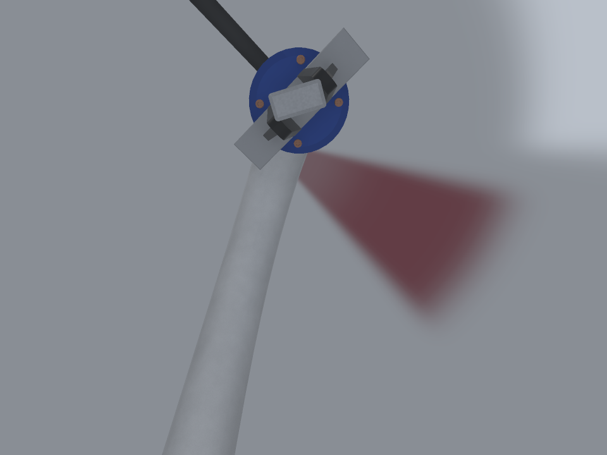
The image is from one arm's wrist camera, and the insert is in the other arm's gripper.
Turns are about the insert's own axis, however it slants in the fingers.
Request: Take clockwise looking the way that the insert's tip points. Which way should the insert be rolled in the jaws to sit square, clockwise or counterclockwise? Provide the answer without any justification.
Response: Clockwise
